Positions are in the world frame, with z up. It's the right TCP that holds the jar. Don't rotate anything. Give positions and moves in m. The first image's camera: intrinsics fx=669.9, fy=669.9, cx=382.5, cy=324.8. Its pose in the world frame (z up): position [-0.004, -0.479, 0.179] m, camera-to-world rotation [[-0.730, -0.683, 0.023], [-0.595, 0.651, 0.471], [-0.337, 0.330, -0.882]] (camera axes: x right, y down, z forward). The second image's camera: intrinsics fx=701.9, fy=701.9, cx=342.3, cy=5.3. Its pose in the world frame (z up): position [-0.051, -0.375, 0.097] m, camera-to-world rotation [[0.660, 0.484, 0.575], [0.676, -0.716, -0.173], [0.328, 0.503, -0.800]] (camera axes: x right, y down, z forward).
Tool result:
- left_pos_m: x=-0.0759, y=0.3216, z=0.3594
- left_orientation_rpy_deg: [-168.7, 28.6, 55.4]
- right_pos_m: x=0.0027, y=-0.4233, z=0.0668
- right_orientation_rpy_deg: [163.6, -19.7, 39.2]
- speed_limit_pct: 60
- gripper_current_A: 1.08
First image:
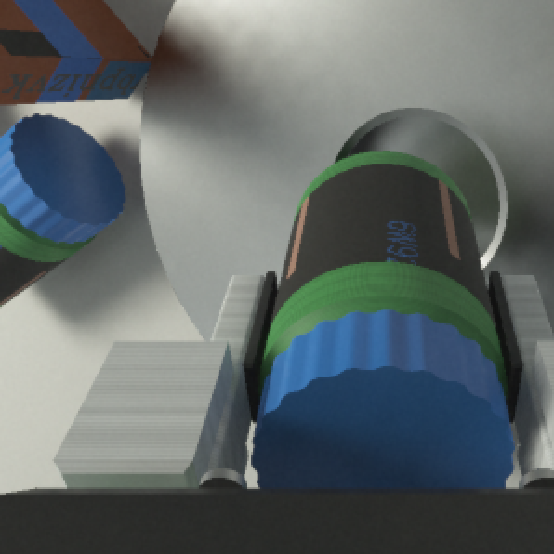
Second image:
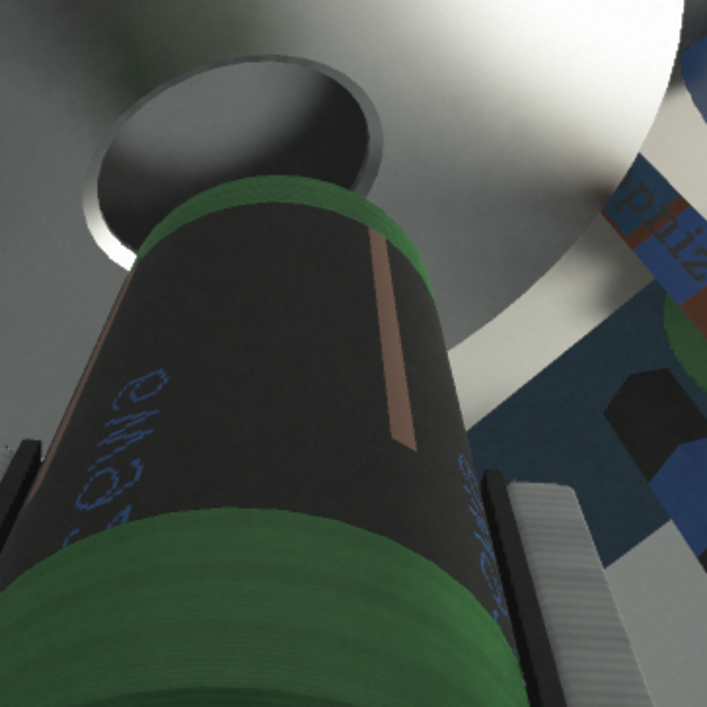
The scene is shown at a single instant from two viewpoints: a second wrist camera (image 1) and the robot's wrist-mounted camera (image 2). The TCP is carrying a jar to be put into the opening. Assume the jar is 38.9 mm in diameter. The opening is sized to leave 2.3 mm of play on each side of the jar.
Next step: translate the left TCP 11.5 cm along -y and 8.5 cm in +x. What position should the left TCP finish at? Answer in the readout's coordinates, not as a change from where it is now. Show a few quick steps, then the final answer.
Now at x=-0.0759, y=0.3216, z=0.3594
Move by x=0.0850, y=-0.1150, z=0.0000
x: -0.0759 + 0.0850 = 0.0091
y: 0.3216 - 0.1150 = 0.2066
z: 0.3594 + 0.0000 = 0.3594
Answer: x=0.0091, y=0.2066, z=0.3594
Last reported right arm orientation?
[163.6, -19.7, 39.2]
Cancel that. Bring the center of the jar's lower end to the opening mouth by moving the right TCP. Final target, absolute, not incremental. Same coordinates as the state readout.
x=0.0040, y=-0.4240, z=0.0425
